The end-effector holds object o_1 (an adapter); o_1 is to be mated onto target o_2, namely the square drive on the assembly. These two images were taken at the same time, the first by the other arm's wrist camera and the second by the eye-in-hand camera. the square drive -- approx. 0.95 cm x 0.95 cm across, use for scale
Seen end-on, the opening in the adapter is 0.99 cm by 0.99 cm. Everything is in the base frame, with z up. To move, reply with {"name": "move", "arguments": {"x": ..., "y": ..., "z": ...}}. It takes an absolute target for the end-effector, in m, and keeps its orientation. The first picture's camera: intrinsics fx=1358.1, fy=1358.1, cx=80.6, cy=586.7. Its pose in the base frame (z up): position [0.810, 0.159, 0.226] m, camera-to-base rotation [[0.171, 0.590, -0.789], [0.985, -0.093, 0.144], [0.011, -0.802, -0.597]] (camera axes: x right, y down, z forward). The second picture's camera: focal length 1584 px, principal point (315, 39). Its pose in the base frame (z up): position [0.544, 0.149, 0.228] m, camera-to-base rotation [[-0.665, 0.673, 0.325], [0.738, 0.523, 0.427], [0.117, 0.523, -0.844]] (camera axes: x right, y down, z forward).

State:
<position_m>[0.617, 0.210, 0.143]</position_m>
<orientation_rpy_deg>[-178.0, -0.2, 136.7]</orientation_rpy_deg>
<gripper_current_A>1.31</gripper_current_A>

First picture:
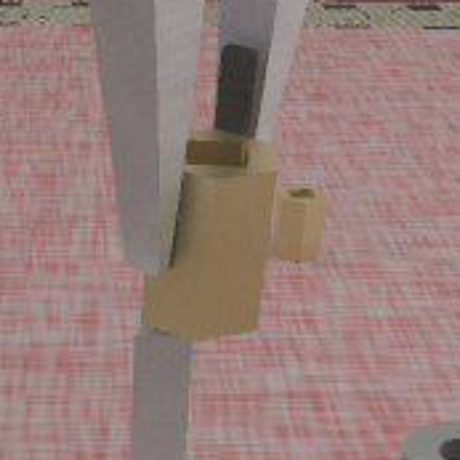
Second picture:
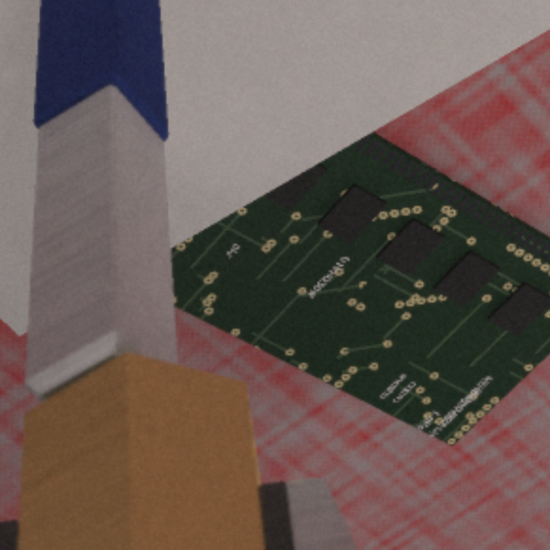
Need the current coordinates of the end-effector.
[0.617, 0.210, 0.143]

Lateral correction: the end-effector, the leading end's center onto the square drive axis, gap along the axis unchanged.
{"name": "move", "arguments": {"x": 0.616, "y": 0.205, "z": 0.143}}
